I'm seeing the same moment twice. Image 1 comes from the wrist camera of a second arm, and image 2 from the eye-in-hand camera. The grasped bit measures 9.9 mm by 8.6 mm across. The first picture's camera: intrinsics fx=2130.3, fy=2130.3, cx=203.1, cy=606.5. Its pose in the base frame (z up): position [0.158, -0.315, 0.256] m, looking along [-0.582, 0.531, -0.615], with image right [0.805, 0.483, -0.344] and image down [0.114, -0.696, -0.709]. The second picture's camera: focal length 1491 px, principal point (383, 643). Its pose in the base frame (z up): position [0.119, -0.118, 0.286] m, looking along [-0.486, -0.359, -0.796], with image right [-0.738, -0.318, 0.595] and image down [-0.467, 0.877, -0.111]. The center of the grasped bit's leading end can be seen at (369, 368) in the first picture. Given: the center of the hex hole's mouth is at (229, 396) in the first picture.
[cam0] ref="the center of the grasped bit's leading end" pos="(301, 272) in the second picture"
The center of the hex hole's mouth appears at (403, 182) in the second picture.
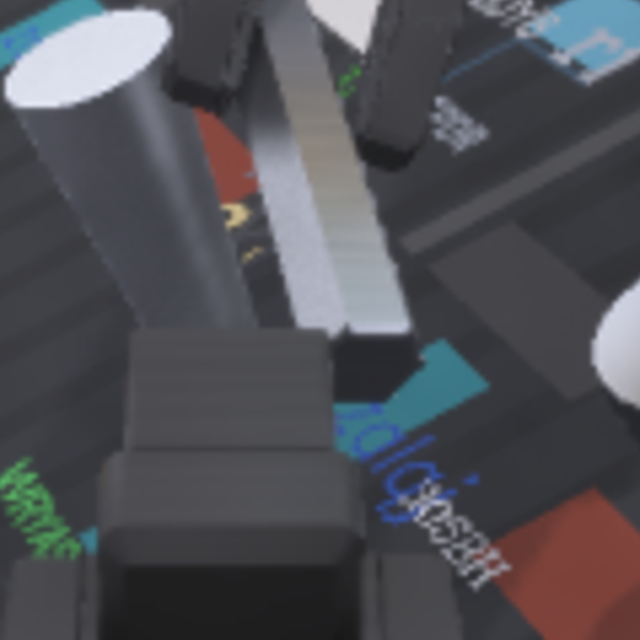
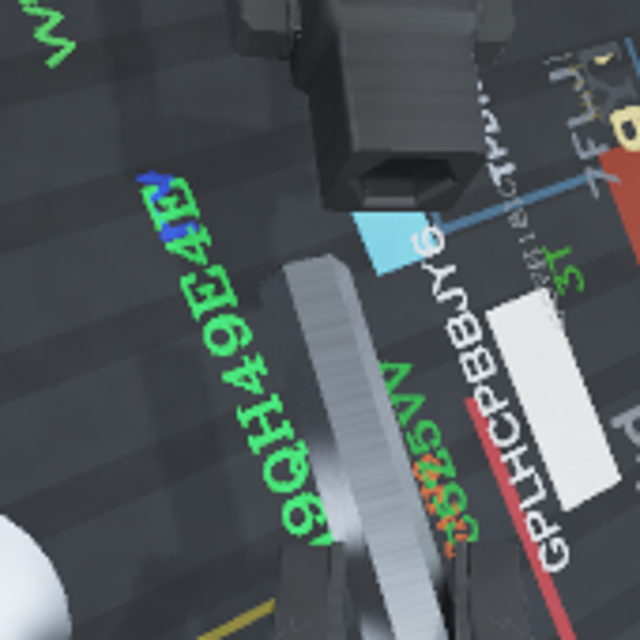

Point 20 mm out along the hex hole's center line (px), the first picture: (229, 235)
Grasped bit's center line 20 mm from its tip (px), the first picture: (322, 210)
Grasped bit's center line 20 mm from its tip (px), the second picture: (356, 450)
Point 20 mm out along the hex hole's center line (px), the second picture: (429, 364)
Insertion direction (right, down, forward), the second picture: [-0.13, -0.98, 0.15]
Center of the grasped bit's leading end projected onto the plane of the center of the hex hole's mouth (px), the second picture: (292, 200)
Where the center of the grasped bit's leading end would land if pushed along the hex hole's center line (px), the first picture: (374, 436)
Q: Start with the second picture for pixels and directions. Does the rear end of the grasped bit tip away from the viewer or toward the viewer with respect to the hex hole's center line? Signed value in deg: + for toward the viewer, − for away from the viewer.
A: 0
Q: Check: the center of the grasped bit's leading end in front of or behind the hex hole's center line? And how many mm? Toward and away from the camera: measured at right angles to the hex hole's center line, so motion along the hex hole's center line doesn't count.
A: 0 mm
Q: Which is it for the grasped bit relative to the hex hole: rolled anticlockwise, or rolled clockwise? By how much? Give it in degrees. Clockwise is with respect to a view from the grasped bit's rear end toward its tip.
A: 10° anticlockwise
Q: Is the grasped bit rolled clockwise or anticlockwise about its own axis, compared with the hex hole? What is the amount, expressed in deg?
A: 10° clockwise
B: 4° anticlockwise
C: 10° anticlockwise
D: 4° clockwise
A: C
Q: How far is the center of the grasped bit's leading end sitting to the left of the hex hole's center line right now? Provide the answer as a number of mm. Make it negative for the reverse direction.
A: 12
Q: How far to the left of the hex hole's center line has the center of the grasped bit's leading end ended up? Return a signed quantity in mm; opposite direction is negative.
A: 12
